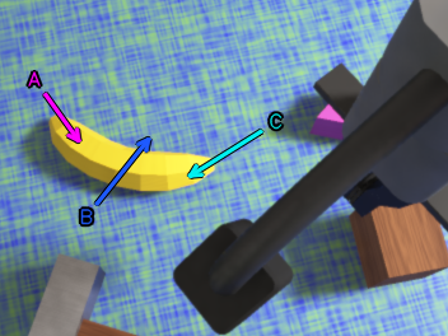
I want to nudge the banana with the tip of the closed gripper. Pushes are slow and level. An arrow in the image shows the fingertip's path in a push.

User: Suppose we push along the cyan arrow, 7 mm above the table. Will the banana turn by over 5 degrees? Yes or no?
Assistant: Yes
